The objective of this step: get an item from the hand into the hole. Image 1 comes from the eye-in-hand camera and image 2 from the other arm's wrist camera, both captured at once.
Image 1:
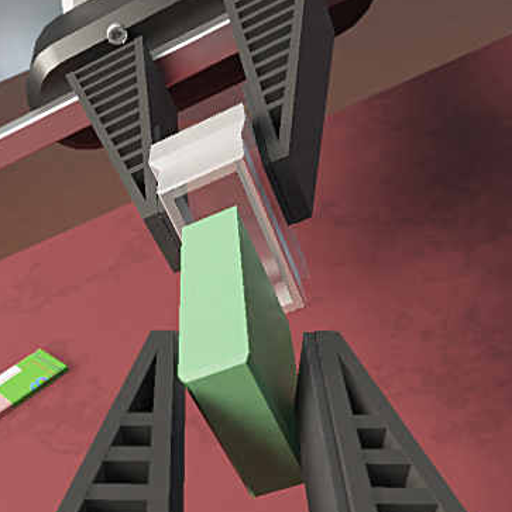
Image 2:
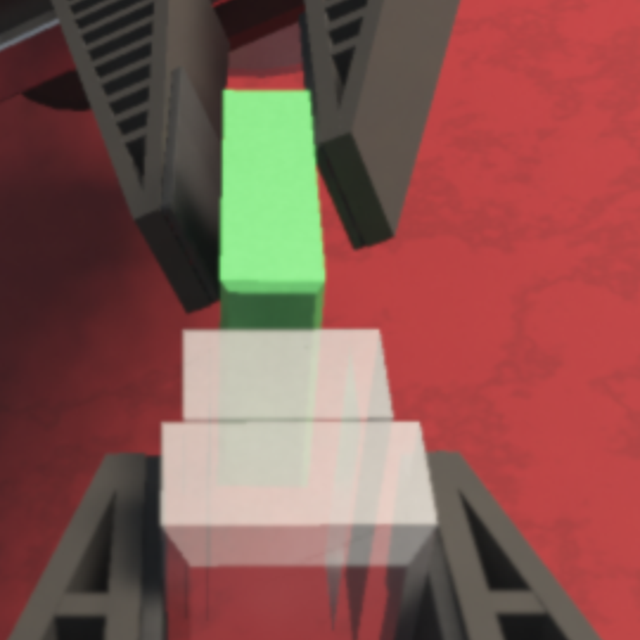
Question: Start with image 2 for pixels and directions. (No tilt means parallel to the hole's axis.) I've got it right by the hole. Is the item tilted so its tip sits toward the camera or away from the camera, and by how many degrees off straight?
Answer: Tip toward the camera, 4.9°
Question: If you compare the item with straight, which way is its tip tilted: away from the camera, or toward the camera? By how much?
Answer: Toward the camera, 4.9 degrees
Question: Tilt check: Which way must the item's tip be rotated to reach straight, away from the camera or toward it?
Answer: The tip must be rotated 4.9° away from the camera.
